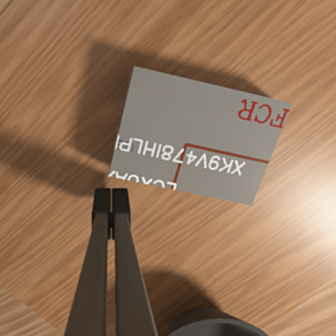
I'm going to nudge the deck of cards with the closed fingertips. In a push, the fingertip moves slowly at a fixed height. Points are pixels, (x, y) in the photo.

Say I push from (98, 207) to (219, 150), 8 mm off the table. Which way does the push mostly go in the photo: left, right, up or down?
right

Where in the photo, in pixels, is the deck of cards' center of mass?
(192, 137)

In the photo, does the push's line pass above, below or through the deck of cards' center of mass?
Below it

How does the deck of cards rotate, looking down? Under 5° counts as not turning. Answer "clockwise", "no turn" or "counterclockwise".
counterclockwise
